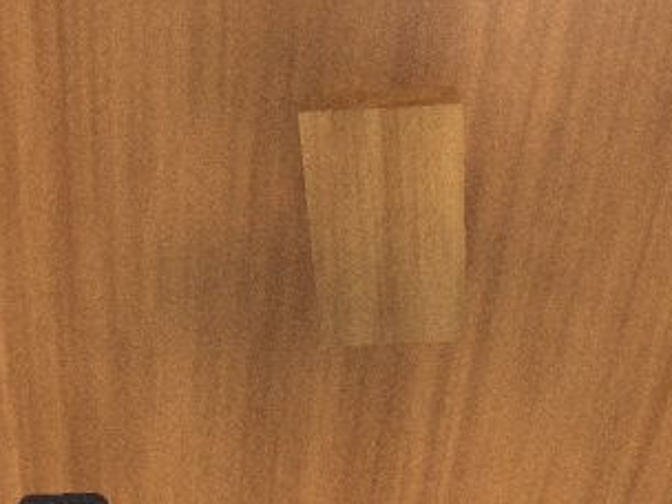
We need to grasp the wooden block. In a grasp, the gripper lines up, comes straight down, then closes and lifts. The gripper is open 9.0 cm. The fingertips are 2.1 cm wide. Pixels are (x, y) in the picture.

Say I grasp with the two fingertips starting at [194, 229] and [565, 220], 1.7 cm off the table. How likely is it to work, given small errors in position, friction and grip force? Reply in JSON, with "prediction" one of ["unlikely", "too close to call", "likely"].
{"prediction": "too close to call"}
